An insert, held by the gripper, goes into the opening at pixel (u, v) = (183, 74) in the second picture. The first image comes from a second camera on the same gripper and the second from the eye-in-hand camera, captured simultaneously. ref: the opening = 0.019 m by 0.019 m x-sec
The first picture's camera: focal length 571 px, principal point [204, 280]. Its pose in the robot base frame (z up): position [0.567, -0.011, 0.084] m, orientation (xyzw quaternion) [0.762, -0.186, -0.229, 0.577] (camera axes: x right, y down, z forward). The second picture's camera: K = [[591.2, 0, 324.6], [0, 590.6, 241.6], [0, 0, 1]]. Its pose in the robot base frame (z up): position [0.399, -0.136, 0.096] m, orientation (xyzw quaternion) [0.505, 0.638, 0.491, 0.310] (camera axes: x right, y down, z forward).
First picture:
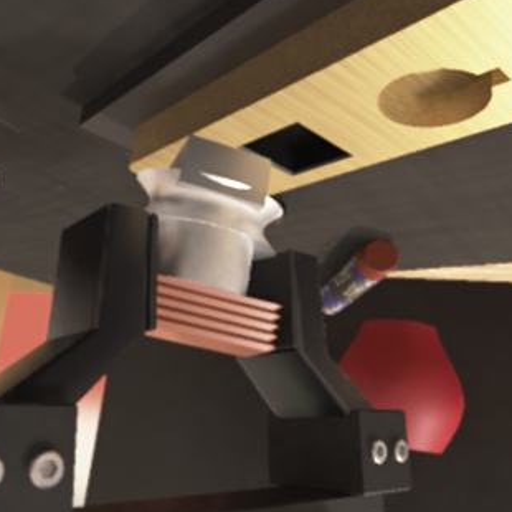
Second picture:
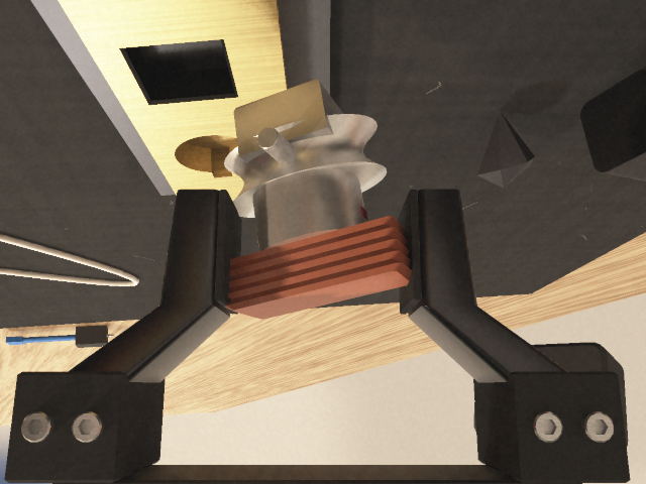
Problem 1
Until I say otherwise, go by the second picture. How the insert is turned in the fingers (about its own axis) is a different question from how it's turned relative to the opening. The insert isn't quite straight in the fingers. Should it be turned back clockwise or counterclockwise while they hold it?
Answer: It should be turned back clockwise, 21 degrees.
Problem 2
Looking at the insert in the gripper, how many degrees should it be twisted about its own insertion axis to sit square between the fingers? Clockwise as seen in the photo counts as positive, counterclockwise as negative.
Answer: 21°
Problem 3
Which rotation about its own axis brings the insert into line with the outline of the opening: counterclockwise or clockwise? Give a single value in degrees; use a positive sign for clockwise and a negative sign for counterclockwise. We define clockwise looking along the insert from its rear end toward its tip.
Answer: 21
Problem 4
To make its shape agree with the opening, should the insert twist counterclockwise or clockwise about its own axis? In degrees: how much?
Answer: 21° clockwise
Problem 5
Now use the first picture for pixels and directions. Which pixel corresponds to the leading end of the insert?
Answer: [217, 163]
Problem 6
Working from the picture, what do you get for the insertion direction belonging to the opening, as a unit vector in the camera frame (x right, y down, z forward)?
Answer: [0.13, -0.96, 0.23]
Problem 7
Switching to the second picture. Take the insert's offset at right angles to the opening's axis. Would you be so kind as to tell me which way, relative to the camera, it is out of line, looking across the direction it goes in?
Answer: Toward the camera
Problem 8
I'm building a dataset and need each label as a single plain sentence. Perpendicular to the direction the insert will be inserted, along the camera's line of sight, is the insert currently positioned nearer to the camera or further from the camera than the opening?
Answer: It is positioned nearer to the camera.
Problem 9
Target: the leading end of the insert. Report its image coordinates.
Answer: [293, 113]
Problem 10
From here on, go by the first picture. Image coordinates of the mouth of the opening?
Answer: [294, 151]
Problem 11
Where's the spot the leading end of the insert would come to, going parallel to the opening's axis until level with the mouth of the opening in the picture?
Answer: [224, 114]
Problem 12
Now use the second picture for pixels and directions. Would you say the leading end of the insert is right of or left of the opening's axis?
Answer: right
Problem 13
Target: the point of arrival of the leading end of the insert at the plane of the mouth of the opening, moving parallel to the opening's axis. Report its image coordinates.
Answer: [289, 63]
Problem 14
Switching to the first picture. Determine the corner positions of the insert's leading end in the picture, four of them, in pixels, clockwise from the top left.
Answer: [191, 133], [269, 159], [239, 189], [169, 167]
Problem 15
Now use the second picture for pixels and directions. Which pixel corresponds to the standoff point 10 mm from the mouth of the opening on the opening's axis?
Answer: [184, 115]
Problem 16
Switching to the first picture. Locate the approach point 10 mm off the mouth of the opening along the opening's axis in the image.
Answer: [290, 189]
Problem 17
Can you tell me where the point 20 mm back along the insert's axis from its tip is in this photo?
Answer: [201, 249]
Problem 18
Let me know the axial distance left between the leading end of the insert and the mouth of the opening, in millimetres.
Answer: 12
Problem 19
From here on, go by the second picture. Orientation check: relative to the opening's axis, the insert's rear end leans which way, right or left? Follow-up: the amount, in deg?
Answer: 3° right
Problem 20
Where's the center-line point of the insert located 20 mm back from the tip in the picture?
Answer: [307, 202]
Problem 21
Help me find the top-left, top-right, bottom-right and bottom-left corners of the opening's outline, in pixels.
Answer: [123, 50], [220, 41], [235, 95], [151, 103]
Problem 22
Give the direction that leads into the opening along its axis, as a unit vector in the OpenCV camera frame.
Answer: [-0.10, -0.94, 0.33]
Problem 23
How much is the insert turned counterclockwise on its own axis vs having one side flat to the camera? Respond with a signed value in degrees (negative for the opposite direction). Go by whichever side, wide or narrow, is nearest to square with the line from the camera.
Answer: 19
